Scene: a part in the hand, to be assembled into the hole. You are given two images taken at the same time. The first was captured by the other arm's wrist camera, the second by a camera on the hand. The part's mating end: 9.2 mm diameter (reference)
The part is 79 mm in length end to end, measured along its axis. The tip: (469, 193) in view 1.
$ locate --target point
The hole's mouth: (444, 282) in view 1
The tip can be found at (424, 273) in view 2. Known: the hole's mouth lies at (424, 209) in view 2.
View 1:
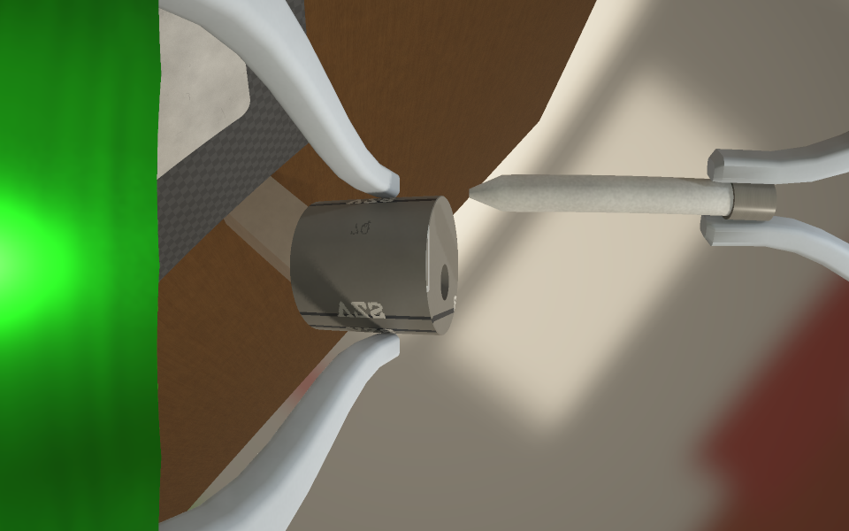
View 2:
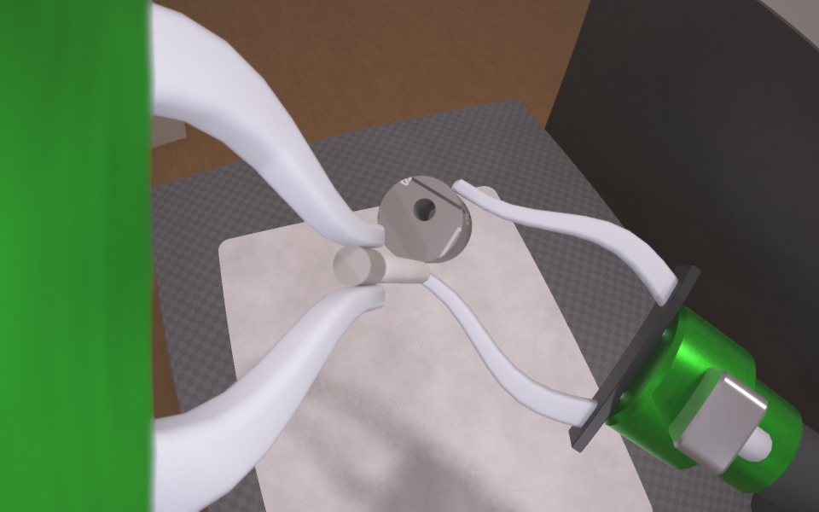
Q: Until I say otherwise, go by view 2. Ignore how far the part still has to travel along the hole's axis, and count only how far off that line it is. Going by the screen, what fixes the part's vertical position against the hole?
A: Bring it higher

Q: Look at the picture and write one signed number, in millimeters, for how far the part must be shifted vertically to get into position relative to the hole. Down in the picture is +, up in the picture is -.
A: -28.5 mm

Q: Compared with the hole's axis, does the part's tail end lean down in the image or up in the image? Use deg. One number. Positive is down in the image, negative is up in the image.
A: -2

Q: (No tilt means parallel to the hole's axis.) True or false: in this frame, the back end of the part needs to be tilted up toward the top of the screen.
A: False

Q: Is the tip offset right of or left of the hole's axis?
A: right

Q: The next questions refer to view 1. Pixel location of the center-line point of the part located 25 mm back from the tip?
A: (570, 193)

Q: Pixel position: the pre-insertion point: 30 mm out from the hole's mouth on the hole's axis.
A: (550, 282)

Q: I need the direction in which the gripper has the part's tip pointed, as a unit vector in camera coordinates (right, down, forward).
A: [-0.98, -0.01, 0.21]

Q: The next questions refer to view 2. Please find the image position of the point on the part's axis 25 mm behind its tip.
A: (408, 271)

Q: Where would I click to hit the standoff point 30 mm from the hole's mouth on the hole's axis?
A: (408, 200)

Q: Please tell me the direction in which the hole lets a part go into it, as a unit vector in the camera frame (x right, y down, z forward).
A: [0.24, 0.02, 0.97]

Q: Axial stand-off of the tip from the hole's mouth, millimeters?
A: 10.4 mm

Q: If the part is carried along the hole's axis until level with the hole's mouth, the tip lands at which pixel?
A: (429, 272)

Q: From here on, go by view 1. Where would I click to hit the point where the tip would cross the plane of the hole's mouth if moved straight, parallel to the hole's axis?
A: (429, 194)
